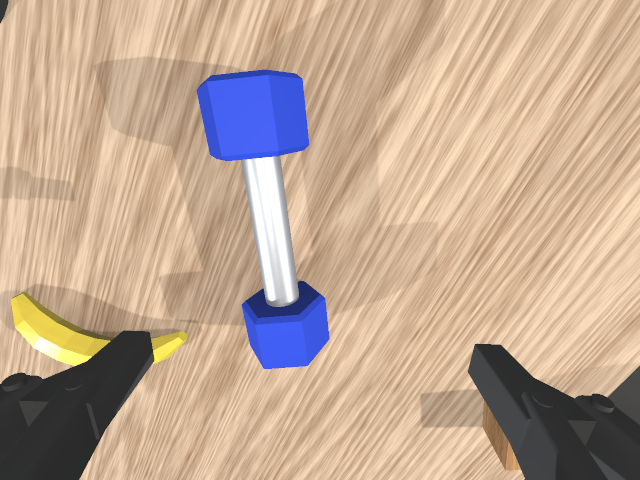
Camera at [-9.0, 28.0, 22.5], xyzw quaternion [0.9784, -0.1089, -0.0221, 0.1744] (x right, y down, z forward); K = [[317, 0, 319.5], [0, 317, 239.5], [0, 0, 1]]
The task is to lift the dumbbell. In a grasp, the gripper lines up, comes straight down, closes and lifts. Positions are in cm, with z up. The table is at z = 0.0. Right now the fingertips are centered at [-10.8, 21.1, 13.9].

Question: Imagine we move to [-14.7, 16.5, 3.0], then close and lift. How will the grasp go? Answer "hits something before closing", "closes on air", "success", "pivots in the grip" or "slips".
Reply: slips

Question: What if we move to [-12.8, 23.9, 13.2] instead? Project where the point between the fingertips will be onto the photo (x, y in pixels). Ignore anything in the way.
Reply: [237, 281]

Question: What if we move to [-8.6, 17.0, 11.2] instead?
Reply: [382, 374]

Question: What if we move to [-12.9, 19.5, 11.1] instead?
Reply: [277, 345]

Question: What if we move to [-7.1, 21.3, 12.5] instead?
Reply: [412, 302]

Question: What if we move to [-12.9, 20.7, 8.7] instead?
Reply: [277, 295]

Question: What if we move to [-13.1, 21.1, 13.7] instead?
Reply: [248, 360]

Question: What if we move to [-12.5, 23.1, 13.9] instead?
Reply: [245, 312]

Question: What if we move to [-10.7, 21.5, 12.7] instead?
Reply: [314, 320]
